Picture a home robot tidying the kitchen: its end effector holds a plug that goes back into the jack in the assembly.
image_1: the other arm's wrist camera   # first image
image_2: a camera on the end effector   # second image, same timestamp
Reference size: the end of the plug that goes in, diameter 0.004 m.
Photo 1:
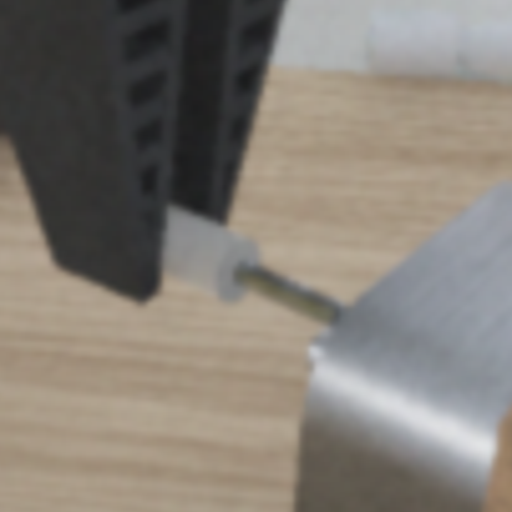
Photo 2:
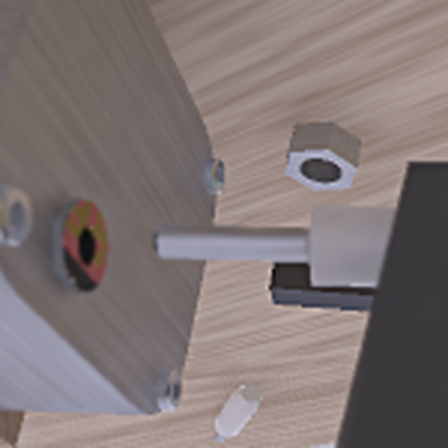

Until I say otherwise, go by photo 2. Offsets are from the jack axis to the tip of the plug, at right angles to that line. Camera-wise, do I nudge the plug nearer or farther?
nearer
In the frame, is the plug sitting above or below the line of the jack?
Above
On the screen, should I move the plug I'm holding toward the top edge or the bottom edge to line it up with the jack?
bottom
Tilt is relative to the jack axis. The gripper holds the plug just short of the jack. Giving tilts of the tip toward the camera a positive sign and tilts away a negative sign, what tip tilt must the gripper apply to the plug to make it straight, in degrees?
-8°
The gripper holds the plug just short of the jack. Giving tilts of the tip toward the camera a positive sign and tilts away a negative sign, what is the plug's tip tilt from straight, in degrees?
+8°
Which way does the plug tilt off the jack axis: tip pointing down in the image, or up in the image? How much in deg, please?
0 degrees
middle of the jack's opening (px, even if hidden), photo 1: x=379, y=331
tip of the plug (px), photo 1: x=344, y=318
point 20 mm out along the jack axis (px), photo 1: x=247, y=273
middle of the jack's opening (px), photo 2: x=86, y=246
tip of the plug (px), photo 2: x=156, y=241
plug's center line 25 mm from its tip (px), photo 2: x=373, y=246
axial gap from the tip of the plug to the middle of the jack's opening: 6.5 mm
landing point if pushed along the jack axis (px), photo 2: x=101, y=239
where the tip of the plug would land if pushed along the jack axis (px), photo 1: x=388, y=338
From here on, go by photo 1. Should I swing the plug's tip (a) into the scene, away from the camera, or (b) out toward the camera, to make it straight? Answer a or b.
a
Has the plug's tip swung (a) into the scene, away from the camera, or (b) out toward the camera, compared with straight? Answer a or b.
b
